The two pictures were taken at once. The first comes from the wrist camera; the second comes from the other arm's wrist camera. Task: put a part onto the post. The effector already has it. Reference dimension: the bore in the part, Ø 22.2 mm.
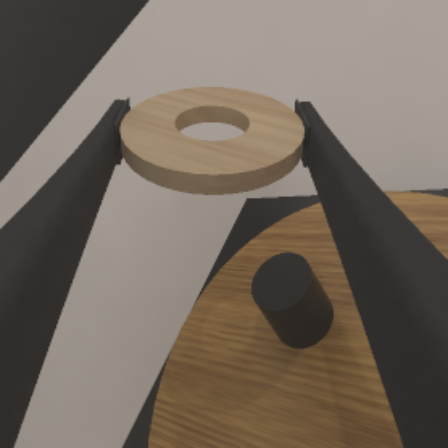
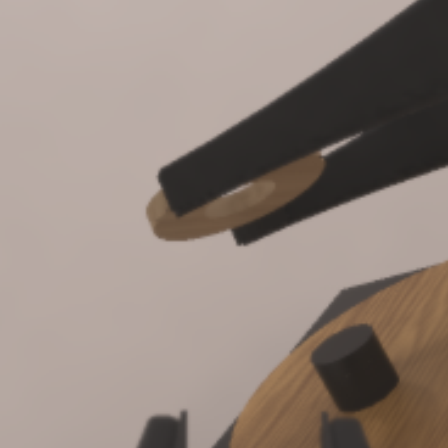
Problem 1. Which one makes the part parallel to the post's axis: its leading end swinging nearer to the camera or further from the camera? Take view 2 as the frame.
Further
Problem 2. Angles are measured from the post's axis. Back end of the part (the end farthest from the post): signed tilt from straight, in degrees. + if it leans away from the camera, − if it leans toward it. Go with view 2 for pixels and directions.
28°
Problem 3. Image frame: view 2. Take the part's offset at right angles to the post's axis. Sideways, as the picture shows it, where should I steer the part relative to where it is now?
Further right
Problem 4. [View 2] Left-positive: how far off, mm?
5 mm
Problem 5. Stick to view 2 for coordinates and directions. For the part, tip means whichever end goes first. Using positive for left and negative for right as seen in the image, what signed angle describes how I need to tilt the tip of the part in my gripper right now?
-6°
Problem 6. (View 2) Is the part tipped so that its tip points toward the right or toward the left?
Its tip points toward the left.
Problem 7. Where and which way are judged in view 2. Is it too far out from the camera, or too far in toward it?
Too far out from the camera, 4 mm.
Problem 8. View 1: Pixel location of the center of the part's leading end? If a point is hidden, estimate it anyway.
[212, 139]
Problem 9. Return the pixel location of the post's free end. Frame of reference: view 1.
[280, 279]
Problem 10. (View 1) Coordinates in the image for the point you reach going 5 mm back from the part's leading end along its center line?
[212, 124]
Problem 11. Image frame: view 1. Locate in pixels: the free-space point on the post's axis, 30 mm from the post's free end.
[237, 211]
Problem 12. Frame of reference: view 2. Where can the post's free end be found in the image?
[341, 343]
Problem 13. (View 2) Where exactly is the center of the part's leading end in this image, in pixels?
[239, 199]
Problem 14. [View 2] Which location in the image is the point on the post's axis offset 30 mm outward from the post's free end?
[294, 259]
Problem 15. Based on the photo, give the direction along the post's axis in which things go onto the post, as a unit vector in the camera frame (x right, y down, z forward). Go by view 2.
[0.48, 0.82, 0.30]
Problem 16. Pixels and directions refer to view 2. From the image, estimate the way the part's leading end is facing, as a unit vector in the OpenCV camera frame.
[0.38, 0.91, -0.18]
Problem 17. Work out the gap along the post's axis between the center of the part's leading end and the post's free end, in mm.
52
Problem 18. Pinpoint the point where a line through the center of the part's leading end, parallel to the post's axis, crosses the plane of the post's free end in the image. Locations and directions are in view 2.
[323, 347]
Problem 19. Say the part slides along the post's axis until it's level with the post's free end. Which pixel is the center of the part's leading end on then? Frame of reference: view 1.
[286, 261]
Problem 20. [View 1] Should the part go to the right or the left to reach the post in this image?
The left
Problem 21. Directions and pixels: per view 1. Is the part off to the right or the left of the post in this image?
The right
